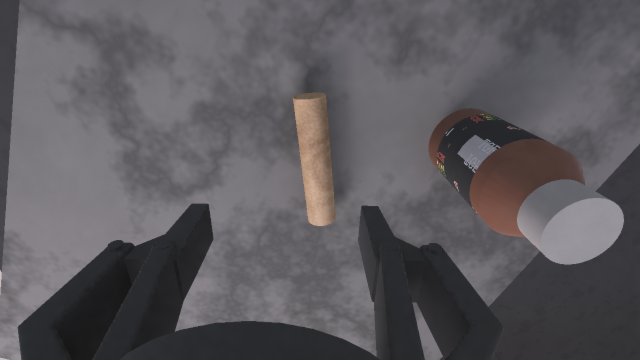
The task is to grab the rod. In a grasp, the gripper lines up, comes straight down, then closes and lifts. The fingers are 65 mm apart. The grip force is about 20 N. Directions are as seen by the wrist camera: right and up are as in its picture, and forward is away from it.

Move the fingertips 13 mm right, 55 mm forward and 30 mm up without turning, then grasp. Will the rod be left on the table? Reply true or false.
false

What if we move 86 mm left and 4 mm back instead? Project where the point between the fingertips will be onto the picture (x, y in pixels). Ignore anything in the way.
(83, 224)

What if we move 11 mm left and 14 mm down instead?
(261, 254)
